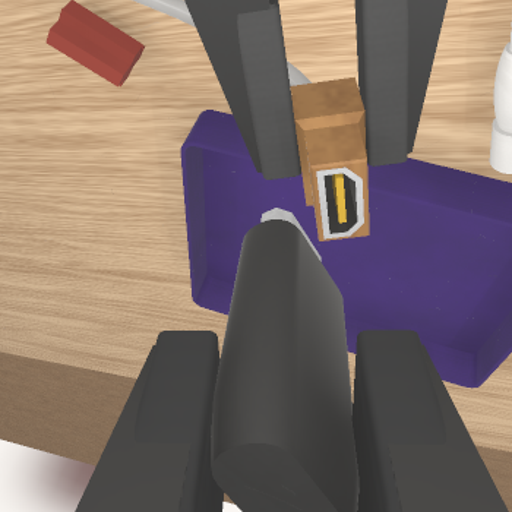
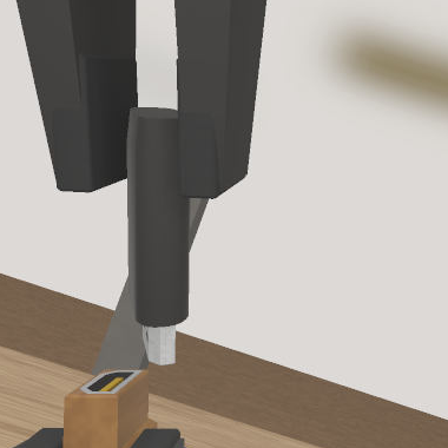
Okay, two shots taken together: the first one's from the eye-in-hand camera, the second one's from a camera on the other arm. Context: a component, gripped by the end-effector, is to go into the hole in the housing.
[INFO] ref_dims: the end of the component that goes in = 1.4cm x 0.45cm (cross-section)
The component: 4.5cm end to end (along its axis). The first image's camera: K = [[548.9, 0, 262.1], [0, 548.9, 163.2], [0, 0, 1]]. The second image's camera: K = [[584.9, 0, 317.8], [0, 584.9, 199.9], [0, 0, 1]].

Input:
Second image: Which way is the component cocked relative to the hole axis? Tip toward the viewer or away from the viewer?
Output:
away

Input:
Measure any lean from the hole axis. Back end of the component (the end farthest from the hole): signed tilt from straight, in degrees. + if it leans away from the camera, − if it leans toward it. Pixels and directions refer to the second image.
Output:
-17°

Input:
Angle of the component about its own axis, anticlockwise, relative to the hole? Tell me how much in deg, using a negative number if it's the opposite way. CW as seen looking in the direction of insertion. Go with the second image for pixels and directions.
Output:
23

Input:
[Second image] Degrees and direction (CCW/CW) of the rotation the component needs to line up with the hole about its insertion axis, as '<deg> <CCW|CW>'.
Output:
23 CW

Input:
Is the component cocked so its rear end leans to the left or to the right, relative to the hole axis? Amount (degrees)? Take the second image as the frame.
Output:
1 degree left
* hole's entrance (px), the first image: (341, 204)
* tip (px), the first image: (294, 239)
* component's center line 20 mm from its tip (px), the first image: (291, 320)
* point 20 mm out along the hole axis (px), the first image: (360, 300)
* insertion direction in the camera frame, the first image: [-0.03, -0.65, 0.76]
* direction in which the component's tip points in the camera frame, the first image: [0.07, -0.42, 0.90]
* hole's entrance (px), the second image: (110, 381)
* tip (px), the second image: (157, 348)
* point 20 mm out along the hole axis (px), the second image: (112, 276)
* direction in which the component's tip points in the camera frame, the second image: [-0.07, 0.97, 0.24]
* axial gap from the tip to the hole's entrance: 6 mm
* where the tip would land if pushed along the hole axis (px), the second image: (156, 380)
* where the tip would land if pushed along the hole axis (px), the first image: (292, 213)

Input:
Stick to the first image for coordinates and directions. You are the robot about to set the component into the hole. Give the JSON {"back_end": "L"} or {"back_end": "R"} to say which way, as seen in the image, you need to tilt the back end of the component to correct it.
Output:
{"back_end": "R"}

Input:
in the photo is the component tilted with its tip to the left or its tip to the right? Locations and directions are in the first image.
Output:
right
